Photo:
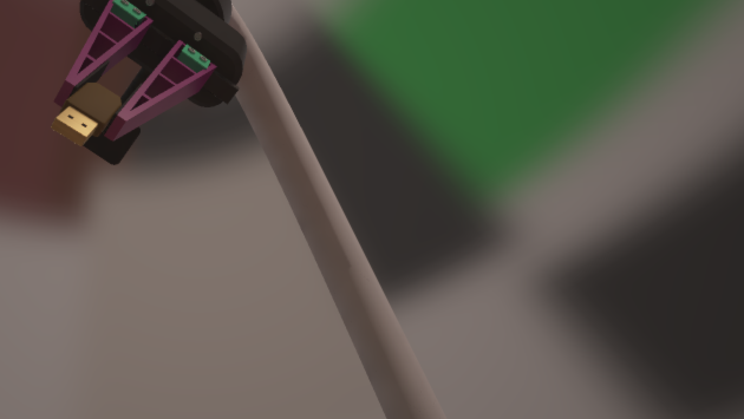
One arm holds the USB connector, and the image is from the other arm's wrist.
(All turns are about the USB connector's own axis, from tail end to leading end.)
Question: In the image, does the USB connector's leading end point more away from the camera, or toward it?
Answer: Toward
